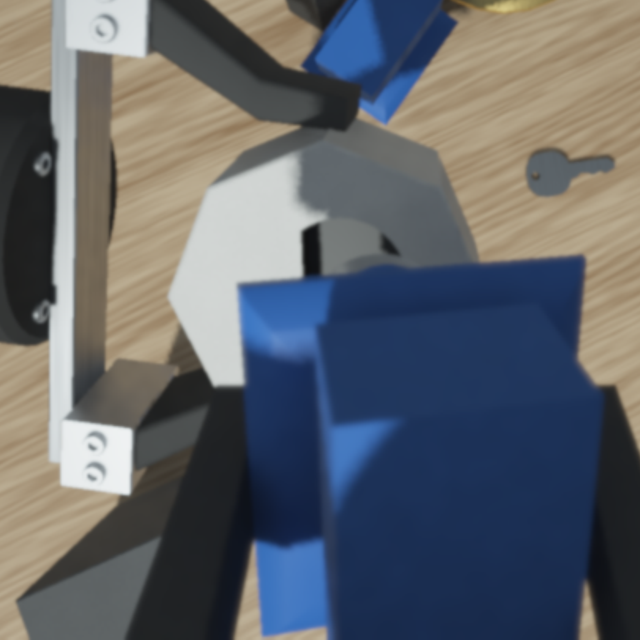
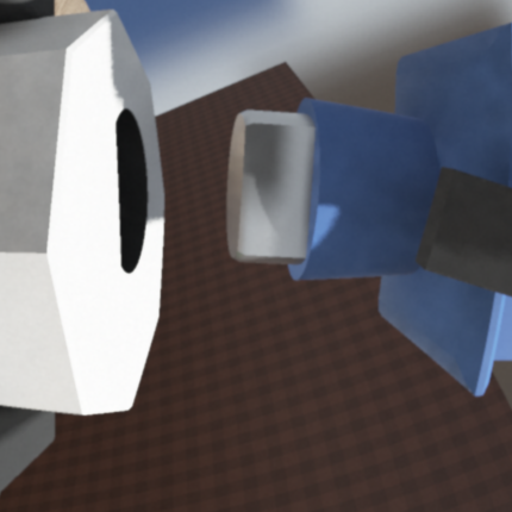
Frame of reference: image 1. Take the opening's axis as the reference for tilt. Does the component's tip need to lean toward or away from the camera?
It needs to lean away from the camera.
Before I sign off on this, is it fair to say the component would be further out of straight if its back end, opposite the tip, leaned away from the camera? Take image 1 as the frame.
Yes
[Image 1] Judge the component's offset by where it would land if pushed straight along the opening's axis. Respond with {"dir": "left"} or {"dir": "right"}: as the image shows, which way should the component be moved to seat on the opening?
{"dir": "left"}
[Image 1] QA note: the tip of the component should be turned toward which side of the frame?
Right
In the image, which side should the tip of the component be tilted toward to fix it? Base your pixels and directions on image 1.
Right
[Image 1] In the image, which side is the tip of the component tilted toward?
Left
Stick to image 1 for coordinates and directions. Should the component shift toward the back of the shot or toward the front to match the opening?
Toward the back
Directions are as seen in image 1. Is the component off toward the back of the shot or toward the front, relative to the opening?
Toward the front
